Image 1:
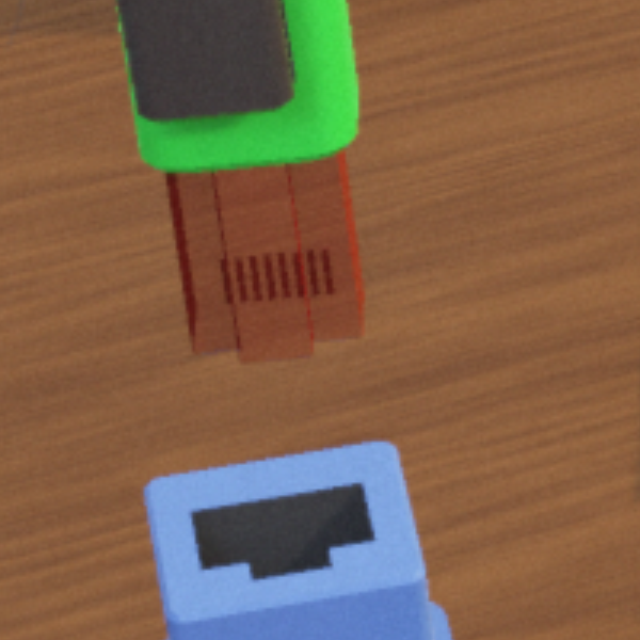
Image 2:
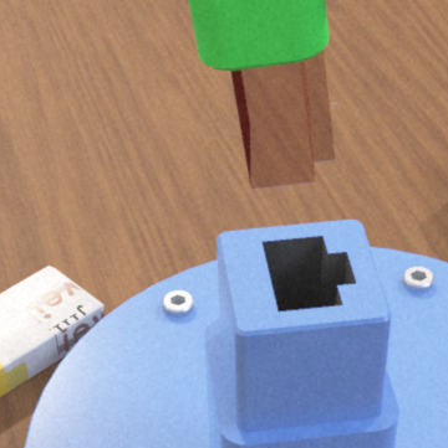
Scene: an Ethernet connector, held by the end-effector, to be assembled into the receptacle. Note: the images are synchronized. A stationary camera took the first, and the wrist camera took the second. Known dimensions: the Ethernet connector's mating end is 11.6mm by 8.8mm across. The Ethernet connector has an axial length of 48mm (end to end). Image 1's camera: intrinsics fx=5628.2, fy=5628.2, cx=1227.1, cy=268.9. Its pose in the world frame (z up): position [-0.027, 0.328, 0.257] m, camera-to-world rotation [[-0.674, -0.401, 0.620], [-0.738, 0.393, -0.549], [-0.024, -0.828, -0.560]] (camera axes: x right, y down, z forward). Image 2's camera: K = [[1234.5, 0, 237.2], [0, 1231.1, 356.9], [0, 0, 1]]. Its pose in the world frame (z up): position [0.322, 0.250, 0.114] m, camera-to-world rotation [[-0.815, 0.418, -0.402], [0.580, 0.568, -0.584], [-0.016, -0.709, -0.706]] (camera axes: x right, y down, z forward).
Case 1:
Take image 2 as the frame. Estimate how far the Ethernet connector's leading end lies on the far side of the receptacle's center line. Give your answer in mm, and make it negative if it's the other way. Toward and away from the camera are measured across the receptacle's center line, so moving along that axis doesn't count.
1.5

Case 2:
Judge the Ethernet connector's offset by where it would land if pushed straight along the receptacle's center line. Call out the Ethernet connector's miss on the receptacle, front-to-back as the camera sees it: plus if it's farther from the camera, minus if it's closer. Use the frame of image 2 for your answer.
+1.5 mm

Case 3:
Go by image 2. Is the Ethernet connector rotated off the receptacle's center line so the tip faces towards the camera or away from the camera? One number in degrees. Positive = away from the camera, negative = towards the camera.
1.1

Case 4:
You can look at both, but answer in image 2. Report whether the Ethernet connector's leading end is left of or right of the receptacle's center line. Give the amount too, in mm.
left, 2.4 mm

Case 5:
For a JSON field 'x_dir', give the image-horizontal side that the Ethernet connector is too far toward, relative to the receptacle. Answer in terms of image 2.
left

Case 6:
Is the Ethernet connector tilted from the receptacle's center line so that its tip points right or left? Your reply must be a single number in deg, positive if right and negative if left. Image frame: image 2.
7.3

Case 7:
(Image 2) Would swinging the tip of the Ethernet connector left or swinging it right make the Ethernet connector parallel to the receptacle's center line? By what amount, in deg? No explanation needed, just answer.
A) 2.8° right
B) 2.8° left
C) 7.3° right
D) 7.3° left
D

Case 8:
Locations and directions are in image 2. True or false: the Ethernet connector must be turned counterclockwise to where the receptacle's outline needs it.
True
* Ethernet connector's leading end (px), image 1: [279, 326]
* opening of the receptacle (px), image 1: [282, 526]
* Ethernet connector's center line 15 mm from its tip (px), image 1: [251, 131]
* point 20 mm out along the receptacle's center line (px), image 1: [248, 291]
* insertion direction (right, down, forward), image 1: [0.02, 0.83, 0.56]
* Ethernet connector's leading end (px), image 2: [281, 153]
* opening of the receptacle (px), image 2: [301, 272]
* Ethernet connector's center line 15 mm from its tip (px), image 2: [263, 28]
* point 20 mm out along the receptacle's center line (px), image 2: [305, 124]
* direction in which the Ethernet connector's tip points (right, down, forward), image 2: [0.14, 0.69, 0.71]
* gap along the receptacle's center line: 15.3 mm
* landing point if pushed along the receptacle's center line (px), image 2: [280, 263]
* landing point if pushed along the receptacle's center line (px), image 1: [305, 504]
